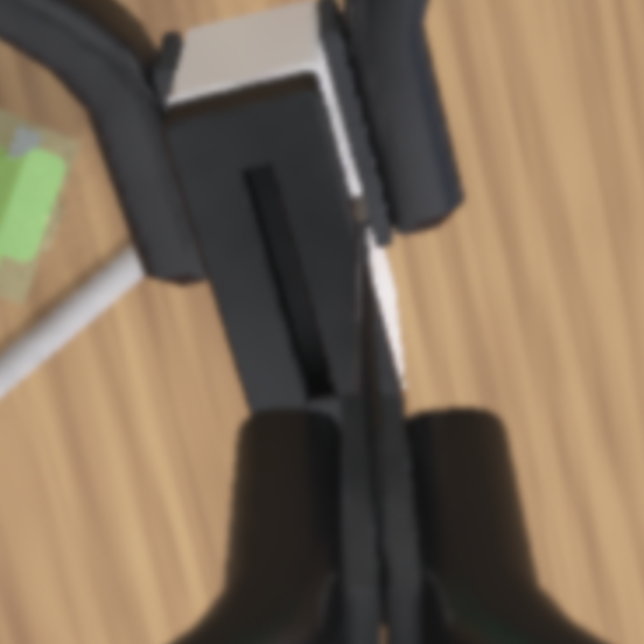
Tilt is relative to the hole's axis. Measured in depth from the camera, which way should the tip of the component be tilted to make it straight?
Away from the camera

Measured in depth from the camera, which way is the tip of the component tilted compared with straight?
Toward the camera

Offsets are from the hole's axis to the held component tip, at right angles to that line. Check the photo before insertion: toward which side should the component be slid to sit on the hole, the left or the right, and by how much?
The left, 5 mm

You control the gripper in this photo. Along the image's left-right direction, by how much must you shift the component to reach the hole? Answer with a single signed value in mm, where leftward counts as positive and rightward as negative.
+5 mm

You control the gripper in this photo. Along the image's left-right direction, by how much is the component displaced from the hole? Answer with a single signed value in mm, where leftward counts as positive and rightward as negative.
-5 mm

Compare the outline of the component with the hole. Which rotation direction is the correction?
Counterclockwise

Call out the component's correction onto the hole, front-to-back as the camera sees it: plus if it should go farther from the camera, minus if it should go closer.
-1 mm
